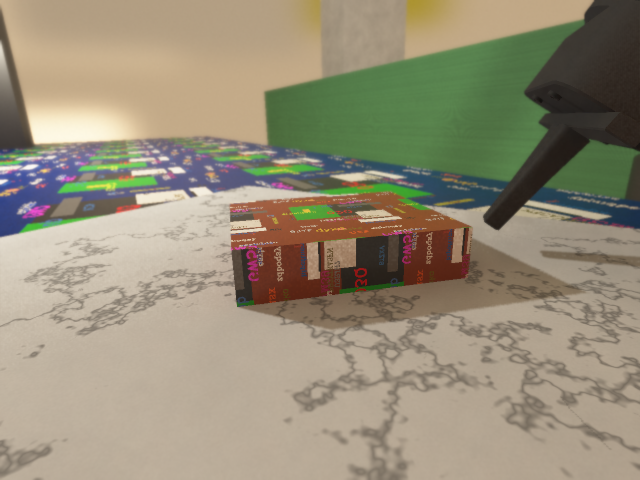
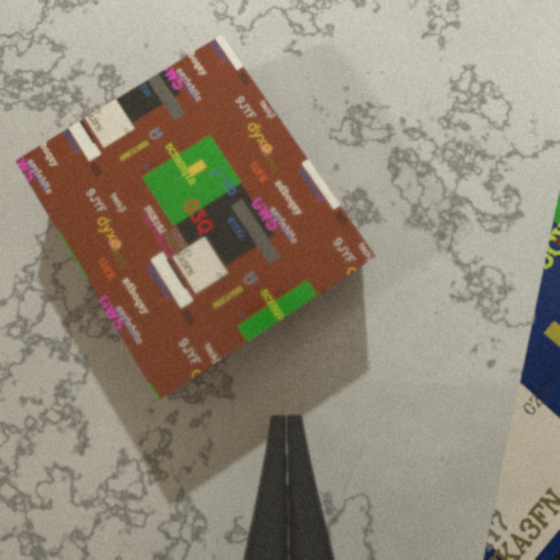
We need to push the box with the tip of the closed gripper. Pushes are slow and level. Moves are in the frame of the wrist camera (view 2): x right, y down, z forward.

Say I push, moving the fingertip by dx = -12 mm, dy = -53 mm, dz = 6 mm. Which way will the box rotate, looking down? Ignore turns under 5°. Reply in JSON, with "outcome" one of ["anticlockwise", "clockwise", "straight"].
{"outcome": "anticlockwise"}
